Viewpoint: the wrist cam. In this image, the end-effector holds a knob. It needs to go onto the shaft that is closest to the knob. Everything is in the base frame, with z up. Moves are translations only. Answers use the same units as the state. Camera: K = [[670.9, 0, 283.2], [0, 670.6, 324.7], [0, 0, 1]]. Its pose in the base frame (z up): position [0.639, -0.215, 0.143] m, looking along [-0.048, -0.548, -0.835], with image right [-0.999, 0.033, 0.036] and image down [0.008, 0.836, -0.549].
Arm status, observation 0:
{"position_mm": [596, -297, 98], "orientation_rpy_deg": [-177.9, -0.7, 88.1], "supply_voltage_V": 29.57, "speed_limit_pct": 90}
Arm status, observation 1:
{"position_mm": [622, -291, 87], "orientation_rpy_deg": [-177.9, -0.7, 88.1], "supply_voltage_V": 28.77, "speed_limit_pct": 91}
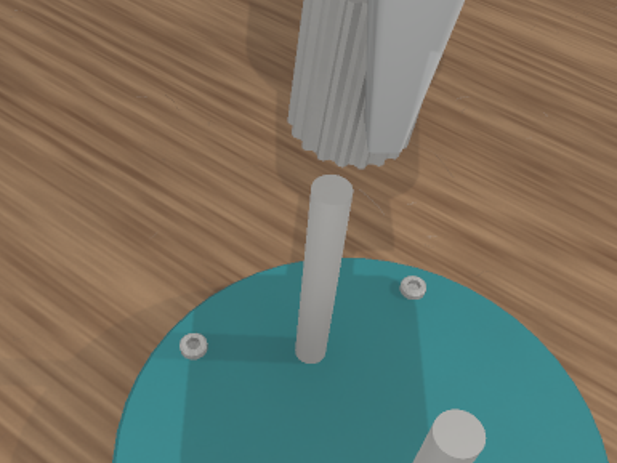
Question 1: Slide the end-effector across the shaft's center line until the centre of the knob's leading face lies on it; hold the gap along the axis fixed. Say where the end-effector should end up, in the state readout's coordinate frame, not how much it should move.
[623, -291, 87]
